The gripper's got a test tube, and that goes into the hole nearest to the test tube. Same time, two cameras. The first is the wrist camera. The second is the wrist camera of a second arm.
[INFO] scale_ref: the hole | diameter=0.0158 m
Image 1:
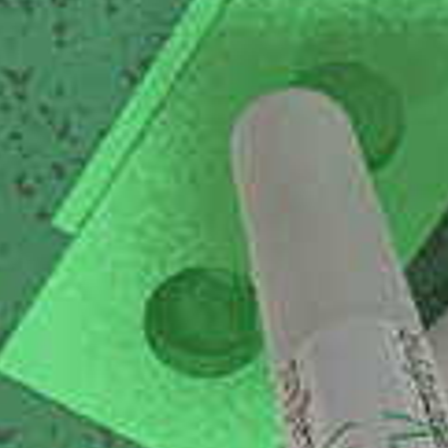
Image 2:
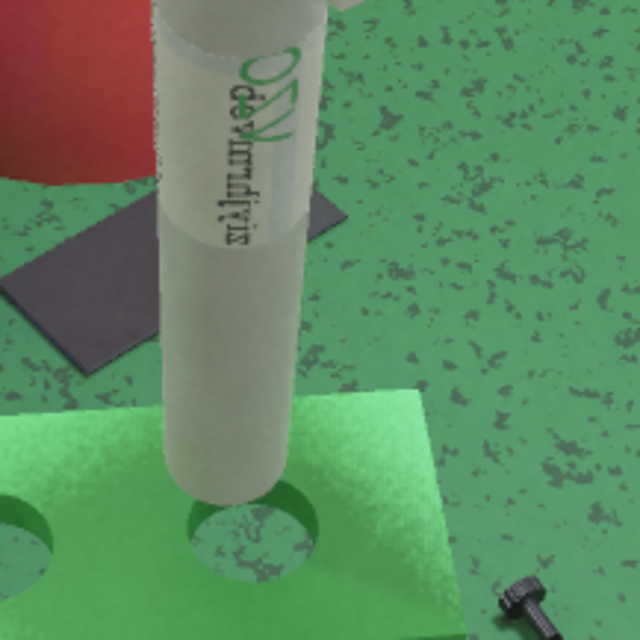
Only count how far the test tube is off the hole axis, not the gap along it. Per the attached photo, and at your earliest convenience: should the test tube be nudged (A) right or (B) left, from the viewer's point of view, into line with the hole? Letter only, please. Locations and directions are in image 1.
A
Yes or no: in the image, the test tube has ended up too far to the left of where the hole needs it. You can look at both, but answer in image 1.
Yes
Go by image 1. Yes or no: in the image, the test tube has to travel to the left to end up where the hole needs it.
No
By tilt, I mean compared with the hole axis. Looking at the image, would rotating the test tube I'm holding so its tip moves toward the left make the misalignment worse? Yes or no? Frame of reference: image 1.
Yes
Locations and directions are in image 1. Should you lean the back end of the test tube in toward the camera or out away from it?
toward
